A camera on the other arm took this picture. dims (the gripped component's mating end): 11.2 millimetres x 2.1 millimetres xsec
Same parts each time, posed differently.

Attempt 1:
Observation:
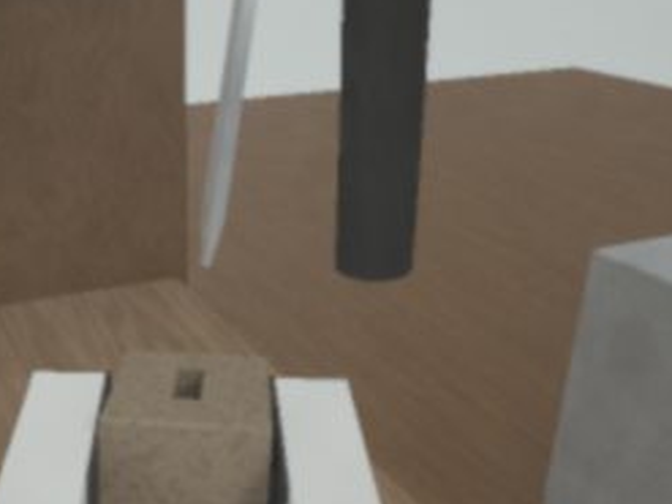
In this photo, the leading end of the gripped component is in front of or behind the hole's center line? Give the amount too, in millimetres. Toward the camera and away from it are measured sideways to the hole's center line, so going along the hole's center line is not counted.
4.0 mm in front

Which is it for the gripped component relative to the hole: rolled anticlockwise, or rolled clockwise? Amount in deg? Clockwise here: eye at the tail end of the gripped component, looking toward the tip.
8.9° anticlockwise

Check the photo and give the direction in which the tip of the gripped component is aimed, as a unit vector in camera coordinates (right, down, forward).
[-0.14, 0.96, 0.24]

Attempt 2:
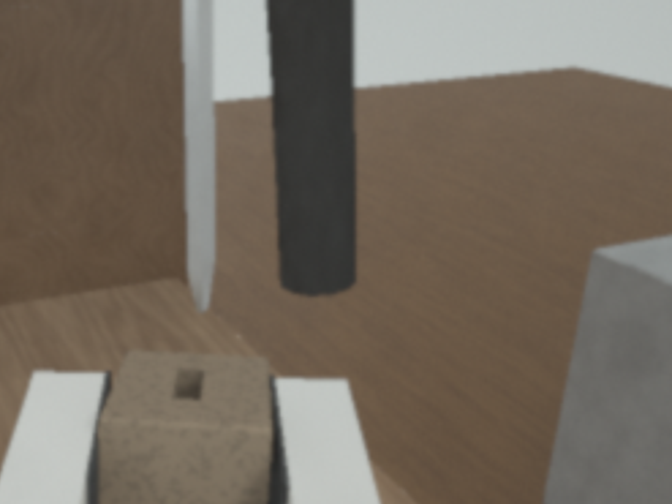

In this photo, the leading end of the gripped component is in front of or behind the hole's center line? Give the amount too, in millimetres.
1.3 mm behind

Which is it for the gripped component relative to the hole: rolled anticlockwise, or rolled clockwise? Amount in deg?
9.4° clockwise

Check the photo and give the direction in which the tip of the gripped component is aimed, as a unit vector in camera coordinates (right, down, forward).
[0.02, 0.95, 0.31]

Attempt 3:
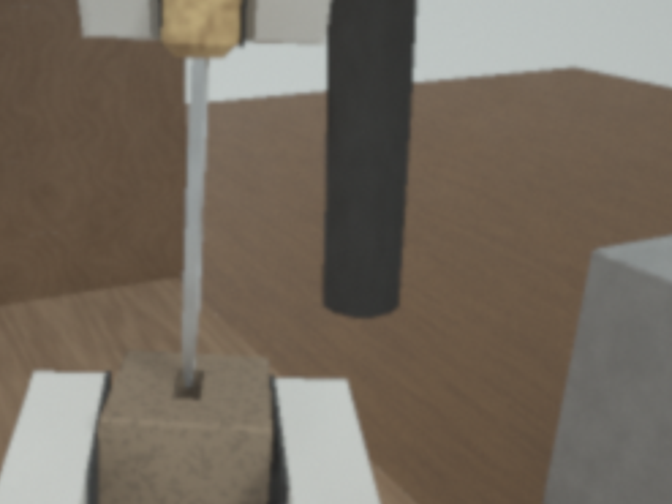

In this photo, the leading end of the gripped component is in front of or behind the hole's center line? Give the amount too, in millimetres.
0.0 mm

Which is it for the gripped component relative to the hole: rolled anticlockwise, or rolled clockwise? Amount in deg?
0.0°

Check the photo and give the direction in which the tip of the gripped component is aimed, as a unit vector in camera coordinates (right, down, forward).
[-0.03, 0.95, 0.32]

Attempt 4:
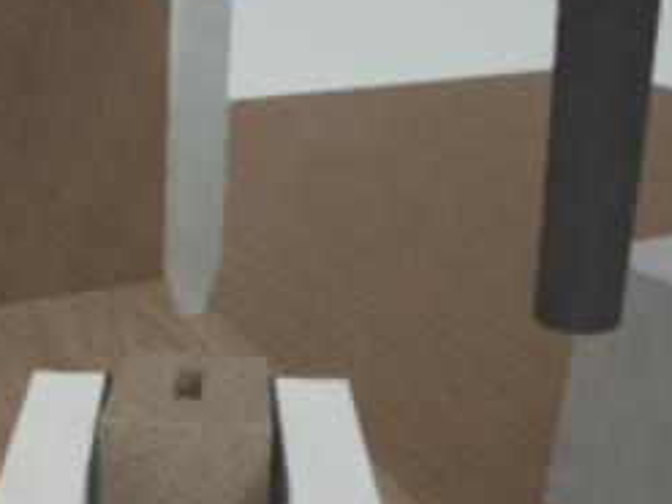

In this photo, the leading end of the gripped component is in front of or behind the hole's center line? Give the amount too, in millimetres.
1.5 mm behind

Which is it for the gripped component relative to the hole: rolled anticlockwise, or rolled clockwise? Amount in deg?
39.9° clockwise

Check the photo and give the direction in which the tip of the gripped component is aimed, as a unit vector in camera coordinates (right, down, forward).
[-0.03, 0.95, 0.32]

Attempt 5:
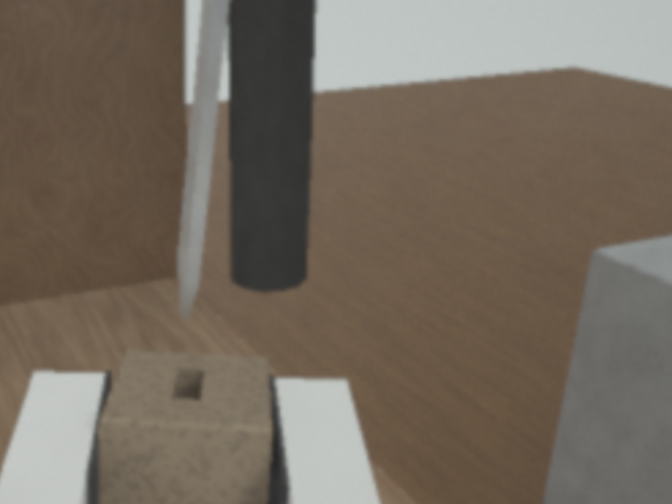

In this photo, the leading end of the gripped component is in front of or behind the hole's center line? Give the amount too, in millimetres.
4.8 mm in front

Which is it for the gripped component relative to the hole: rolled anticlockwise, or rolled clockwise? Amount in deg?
10.0° anticlockwise

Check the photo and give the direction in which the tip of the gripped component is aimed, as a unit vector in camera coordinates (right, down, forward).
[-0.08, 0.86, 0.51]
